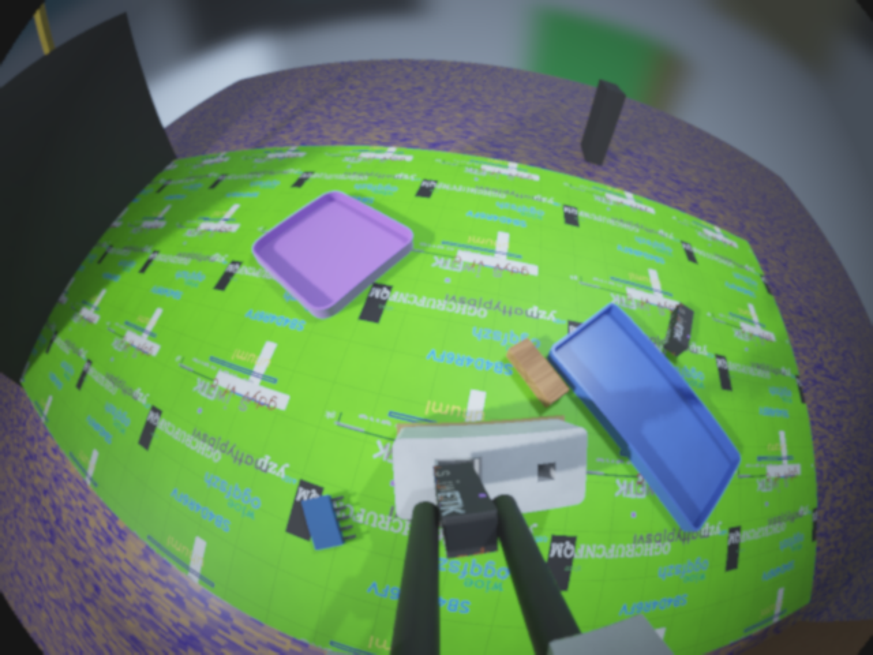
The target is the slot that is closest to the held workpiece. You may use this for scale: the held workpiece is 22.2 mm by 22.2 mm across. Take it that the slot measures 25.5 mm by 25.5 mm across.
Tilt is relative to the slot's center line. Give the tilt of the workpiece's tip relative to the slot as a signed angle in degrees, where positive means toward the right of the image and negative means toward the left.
-3°
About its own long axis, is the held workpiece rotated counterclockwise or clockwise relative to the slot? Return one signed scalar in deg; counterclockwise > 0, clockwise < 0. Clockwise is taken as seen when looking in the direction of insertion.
3
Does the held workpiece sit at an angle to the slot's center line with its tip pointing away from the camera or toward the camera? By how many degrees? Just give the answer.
5 degrees toward
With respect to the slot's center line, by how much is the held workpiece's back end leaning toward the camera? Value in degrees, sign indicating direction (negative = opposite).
-5
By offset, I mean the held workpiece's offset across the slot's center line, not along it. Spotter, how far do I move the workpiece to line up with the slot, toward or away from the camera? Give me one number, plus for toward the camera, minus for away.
-5.4 mm
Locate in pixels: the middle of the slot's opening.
(458, 479)
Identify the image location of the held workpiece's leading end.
(453, 480)
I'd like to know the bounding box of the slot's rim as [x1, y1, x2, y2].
[437, 459, 479, 499]
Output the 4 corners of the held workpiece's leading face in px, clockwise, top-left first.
(433, 466), (469, 462), (471, 493), (436, 497)
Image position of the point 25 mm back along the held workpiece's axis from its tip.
(459, 499)
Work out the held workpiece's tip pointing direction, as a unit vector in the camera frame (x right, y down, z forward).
[-0.12, 0.06, 0.99]
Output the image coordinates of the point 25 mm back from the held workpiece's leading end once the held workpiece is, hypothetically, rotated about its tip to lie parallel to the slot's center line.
(456, 496)
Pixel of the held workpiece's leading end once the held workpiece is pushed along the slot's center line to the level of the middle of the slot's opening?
(451, 473)
